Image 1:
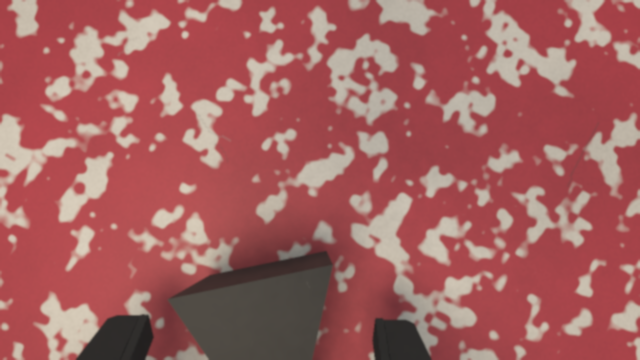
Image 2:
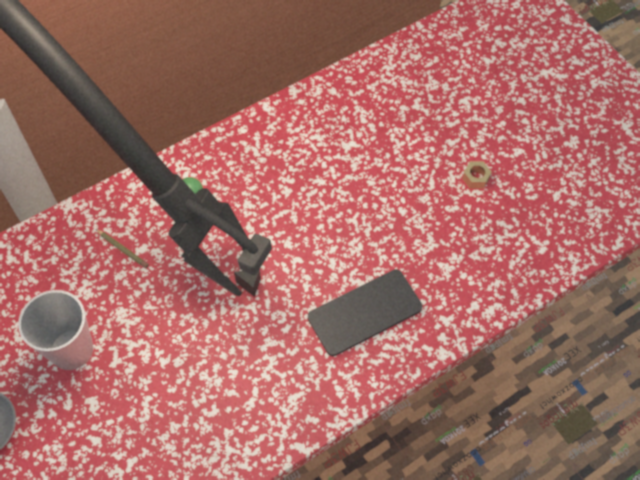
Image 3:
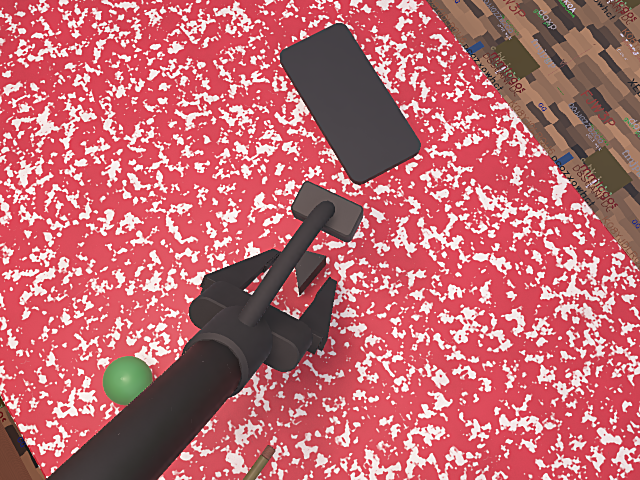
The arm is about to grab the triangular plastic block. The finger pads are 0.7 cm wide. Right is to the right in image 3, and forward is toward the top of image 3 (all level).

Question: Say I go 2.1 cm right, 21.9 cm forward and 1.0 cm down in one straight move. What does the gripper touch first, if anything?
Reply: The triangular plastic block
